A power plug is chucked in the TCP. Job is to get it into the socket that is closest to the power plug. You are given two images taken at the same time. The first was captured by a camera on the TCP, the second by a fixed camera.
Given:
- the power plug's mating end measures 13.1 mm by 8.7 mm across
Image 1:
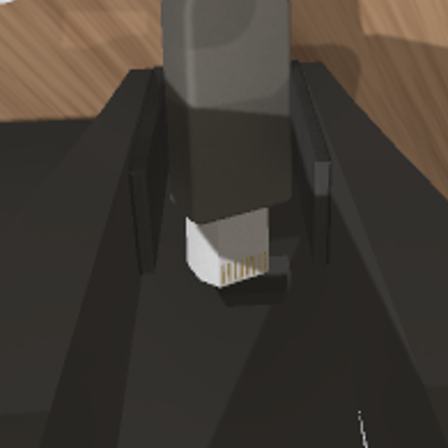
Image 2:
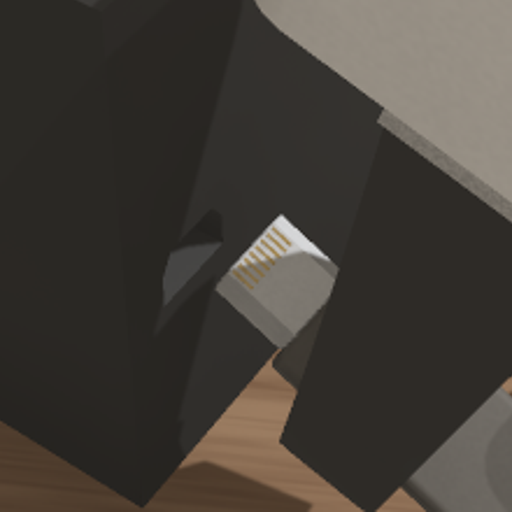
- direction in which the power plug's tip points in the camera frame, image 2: [-0.74, -0.66, 0.13]
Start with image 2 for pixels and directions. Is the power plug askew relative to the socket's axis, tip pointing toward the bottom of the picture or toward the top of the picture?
up
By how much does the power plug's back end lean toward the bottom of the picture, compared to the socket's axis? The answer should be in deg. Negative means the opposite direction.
15
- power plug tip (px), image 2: [248, 250]
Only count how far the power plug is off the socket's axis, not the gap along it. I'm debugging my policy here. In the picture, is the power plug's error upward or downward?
Upward
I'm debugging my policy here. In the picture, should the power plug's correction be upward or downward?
Downward
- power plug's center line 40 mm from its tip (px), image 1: [226, 38]
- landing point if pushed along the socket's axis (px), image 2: [207, 228]
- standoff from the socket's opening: 6.8 mm
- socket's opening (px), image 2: [193, 251]
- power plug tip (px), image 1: [233, 267]
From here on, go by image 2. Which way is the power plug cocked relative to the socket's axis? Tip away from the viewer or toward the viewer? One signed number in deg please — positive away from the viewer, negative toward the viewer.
-21
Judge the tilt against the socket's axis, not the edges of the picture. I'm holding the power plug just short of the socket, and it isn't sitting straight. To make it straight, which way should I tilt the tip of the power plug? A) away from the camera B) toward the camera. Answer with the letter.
A
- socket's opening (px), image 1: [252, 280]
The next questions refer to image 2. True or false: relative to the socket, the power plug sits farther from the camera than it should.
True
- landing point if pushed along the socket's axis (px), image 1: [234, 289]
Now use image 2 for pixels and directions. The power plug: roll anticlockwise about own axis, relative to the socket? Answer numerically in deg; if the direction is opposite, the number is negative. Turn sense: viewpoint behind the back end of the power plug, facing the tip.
25
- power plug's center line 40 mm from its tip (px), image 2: [467, 453]
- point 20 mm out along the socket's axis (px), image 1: [252, 211]
